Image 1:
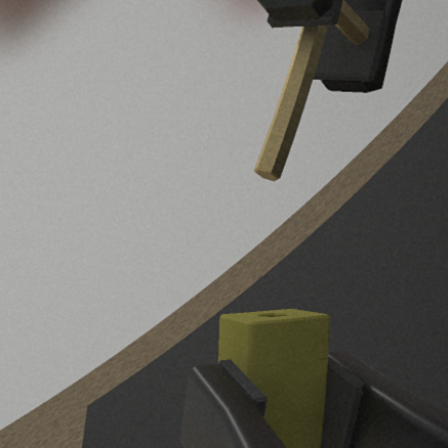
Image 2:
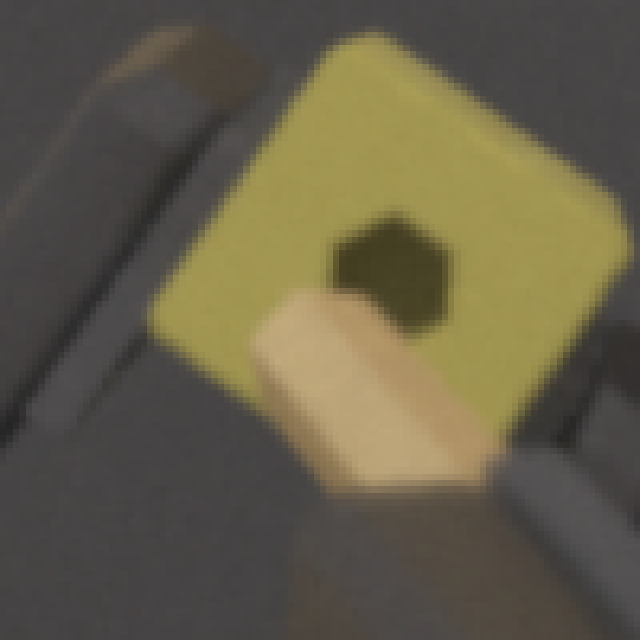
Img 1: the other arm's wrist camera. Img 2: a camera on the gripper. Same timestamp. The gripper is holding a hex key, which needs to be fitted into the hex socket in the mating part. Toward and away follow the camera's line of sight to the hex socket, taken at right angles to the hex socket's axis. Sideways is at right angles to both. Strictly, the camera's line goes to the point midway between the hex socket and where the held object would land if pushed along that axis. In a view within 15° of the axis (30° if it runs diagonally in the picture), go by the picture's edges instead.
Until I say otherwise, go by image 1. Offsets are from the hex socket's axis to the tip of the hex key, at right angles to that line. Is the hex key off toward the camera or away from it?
toward
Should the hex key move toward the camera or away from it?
away
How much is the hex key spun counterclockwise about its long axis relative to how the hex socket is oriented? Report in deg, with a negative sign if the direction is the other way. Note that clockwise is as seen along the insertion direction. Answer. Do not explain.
+21
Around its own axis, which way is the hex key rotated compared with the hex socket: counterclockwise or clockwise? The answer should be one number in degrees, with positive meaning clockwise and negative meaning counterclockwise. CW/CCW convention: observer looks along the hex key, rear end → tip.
-21
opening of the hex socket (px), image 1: x=273, y=314
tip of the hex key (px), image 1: x=266, y=175
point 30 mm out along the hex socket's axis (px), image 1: x=267, y=142
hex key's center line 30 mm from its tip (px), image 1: x=313, y=31
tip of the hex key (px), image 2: x=311, y=348
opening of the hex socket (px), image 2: x=389, y=287
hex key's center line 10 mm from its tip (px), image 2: x=400, y=454
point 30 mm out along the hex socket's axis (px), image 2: x=352, y=361
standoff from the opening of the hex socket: 23.9 mm
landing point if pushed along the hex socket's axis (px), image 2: x=346, y=291
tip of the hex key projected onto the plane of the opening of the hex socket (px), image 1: x=269, y=316
